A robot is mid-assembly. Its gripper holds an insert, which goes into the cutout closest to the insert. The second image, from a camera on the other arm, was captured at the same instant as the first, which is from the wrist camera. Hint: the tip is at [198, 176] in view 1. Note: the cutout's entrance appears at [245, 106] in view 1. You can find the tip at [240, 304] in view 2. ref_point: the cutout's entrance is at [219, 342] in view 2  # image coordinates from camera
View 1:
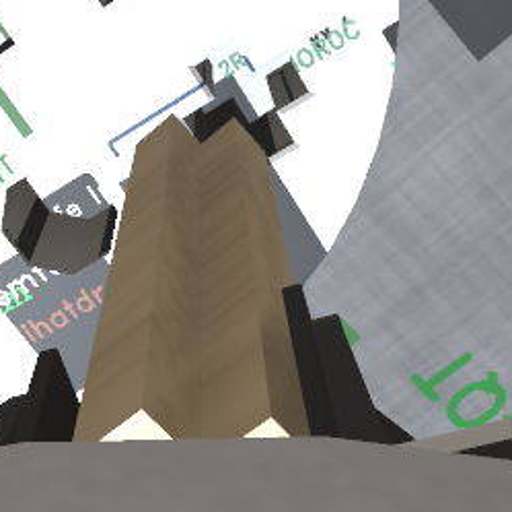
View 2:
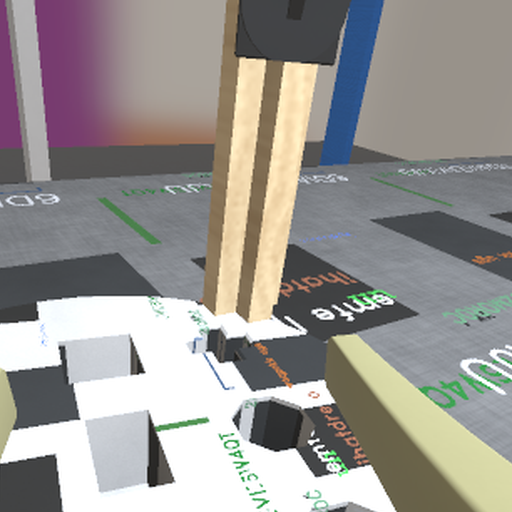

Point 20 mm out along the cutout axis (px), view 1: [251, 136]
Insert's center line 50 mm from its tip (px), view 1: [198, 309]
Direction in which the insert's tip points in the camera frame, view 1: [0.02, -0.40, 0.92]
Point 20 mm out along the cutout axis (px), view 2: [224, 294]
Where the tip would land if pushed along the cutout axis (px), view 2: [233, 359]
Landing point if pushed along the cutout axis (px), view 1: [198, 140]

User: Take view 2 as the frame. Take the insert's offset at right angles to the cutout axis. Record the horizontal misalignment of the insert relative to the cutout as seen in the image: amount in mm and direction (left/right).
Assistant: 6 mm right

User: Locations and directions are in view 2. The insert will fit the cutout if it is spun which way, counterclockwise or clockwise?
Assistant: clockwise

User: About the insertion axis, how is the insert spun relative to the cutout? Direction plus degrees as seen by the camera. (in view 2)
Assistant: CCW 9°

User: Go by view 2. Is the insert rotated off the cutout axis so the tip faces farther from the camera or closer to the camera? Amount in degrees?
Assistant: 0°

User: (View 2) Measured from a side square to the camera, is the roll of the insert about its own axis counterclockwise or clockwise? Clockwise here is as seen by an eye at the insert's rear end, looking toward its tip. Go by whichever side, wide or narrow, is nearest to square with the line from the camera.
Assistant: Counterclockwise

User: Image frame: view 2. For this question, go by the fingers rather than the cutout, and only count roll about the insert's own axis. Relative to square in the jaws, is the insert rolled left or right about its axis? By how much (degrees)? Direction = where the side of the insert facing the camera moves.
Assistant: Right, 25°

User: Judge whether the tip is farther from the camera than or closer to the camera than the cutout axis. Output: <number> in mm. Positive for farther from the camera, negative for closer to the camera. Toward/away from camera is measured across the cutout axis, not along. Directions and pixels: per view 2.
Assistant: -10

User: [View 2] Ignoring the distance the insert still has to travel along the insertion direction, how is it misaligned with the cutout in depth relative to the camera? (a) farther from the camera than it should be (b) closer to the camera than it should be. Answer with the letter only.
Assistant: b
